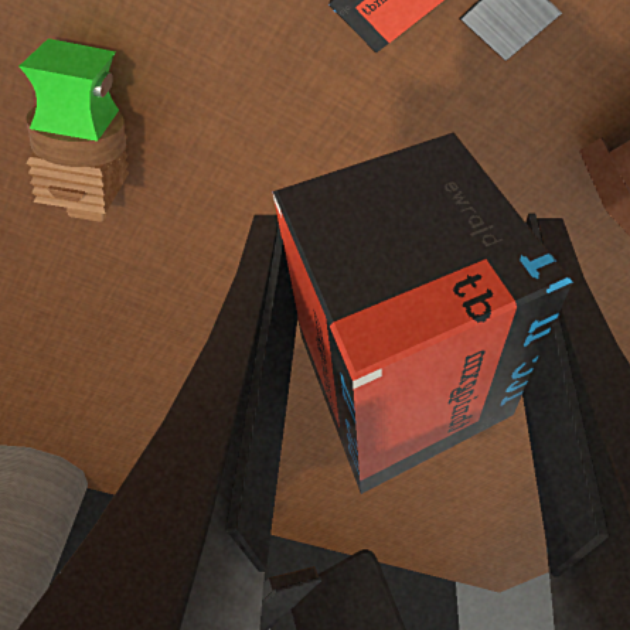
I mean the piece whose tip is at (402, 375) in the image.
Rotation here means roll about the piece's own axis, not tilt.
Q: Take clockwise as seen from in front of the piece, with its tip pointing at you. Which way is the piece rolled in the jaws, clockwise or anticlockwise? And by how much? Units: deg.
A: Clockwise, 25 degrees
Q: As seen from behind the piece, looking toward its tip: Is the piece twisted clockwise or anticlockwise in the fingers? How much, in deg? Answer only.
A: Anticlockwise, 25 degrees
